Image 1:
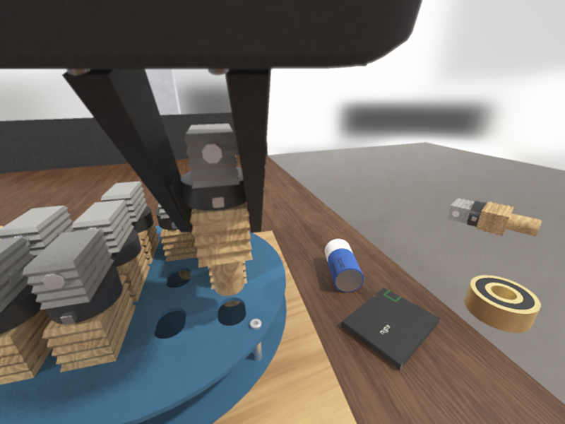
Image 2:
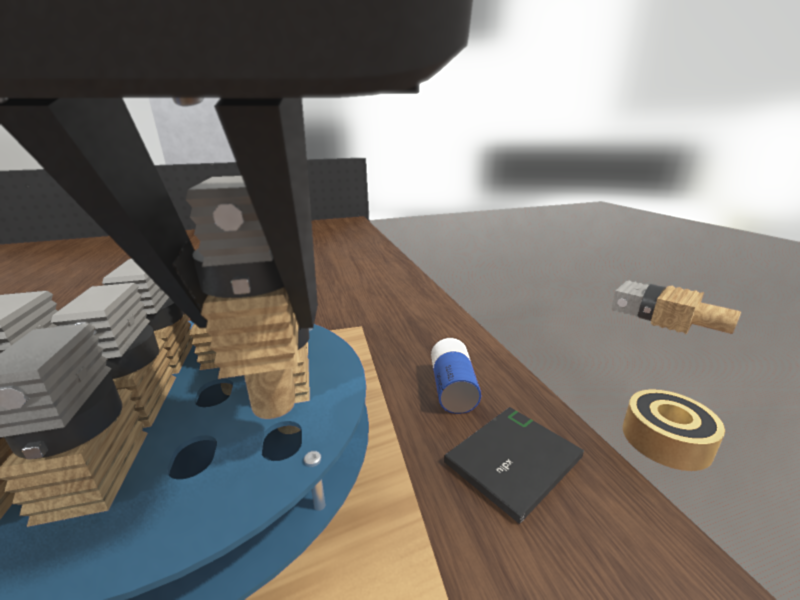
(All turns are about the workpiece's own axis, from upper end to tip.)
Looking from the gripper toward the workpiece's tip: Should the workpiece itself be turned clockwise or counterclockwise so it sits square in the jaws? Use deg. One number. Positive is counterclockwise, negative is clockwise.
-13.7
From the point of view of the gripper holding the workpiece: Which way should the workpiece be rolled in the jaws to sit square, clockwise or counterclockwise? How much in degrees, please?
13.7° clockwise
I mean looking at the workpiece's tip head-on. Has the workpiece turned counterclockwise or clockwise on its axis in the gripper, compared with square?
clockwise
